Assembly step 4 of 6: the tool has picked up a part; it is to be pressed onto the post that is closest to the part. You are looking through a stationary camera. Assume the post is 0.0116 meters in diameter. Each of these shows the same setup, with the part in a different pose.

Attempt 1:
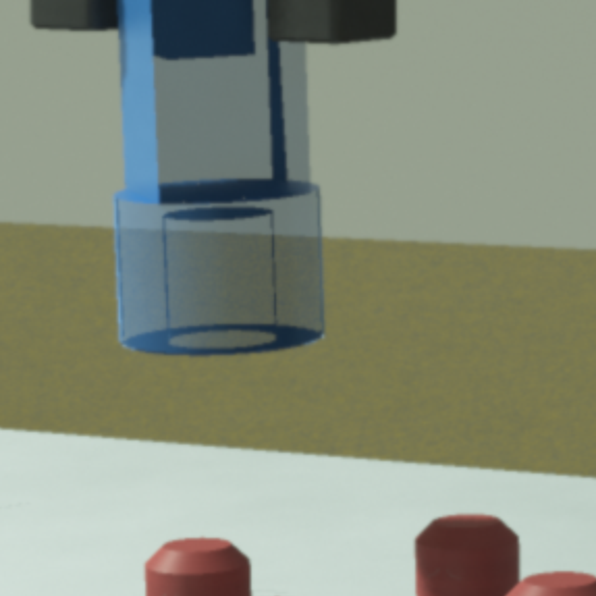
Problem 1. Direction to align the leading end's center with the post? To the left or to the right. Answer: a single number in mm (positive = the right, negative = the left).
-3.7
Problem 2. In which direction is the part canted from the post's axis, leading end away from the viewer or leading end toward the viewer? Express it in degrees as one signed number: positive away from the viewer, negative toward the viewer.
0.0
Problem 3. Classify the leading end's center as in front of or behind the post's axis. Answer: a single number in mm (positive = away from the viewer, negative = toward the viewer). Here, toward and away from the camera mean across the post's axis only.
+1.4
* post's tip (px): [196, 544]
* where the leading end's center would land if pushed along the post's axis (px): [230, 540]

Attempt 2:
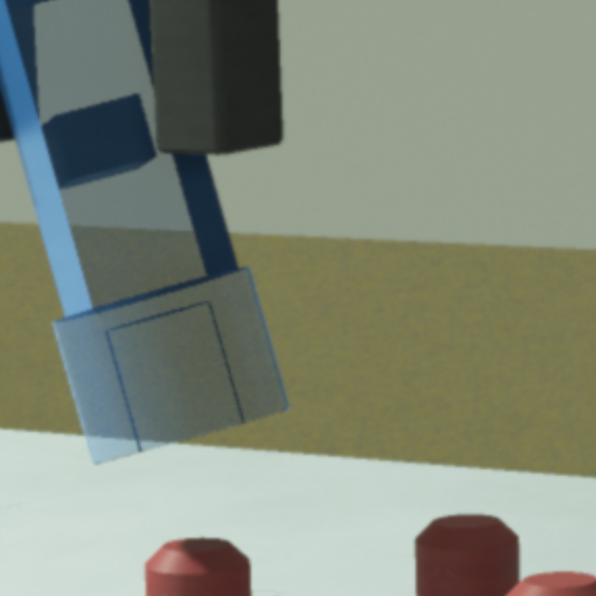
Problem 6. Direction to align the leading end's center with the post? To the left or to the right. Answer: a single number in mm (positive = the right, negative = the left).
0.0
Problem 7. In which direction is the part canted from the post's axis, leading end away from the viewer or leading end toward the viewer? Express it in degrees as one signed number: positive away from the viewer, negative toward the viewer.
-10.2
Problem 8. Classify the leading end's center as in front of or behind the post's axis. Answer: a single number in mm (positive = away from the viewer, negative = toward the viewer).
0.0
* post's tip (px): [196, 544]
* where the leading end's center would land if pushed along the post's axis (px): [196, 544]

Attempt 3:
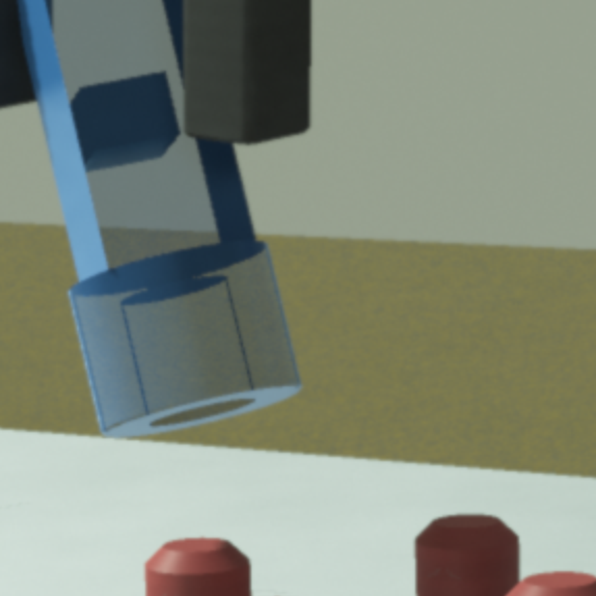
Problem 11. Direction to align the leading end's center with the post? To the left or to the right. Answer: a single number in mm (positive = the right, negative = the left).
-1.2
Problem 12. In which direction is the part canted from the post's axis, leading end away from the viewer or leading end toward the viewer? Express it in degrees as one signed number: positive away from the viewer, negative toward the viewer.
-16.6
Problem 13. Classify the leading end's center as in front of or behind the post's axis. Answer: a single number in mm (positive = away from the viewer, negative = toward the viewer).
-0.9
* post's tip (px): [196, 544]
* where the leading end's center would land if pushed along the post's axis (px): [207, 545]

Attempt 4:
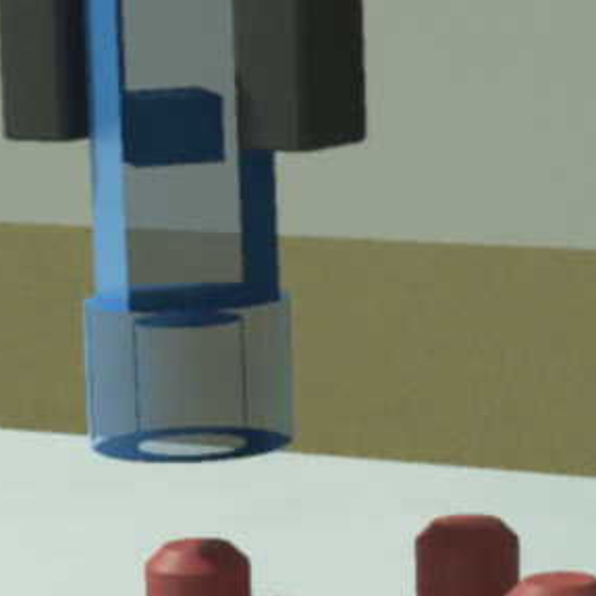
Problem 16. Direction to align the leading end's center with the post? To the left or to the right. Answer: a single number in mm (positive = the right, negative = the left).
0.0
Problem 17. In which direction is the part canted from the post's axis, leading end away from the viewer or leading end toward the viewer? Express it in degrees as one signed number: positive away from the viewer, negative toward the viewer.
0.0
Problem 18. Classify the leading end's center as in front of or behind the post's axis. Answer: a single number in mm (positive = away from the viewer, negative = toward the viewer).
0.0
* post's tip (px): [196, 544]
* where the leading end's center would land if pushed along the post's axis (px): [196, 544]

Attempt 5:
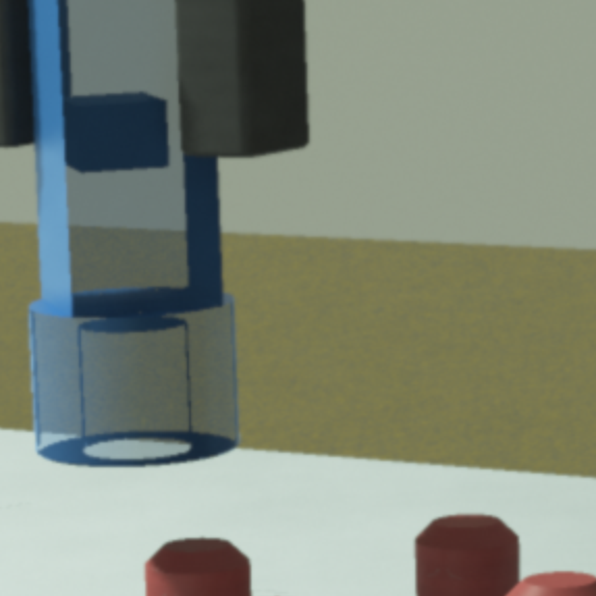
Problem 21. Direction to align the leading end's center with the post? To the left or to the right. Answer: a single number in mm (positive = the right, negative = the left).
+5.9
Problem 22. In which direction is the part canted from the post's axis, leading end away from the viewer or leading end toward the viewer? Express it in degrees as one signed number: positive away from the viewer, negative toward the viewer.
0.0
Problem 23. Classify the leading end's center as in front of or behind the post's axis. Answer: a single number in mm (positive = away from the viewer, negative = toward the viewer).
+1.6
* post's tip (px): [196, 544]
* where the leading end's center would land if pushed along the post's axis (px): [141, 543]
